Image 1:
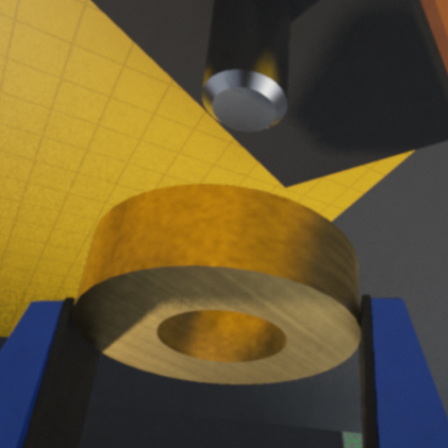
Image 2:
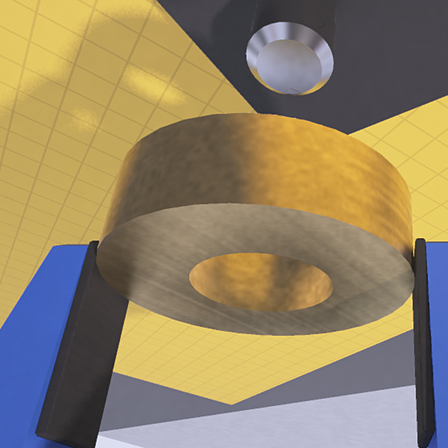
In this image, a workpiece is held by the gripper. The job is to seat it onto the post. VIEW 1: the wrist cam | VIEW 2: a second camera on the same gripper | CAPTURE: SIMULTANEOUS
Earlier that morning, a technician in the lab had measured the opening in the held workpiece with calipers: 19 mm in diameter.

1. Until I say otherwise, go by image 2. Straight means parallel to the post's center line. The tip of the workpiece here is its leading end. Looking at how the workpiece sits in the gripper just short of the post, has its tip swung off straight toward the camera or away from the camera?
Its tip has swung 7.3° toward the camera.
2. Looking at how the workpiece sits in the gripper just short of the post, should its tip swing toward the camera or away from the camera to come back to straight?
Its tip should swing 7.3° away from the camera.
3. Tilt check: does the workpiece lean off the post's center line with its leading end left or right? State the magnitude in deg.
1.2° left
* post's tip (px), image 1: (244, 110)
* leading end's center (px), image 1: (230, 268)
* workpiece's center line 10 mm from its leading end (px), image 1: (224, 324)
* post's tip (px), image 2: (289, 67)
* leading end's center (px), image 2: (271, 207)
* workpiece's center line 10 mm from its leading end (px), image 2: (264, 269)
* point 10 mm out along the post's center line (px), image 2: (284, 104)
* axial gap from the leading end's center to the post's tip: 32.3 mm
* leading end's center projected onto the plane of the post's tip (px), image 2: (289, 69)
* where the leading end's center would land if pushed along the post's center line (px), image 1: (244, 109)
